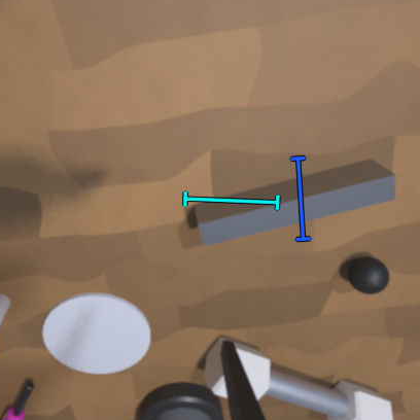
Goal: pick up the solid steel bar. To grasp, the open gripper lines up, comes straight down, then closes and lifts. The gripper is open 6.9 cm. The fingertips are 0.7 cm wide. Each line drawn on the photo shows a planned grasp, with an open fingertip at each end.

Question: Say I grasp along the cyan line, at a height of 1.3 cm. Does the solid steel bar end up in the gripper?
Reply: No
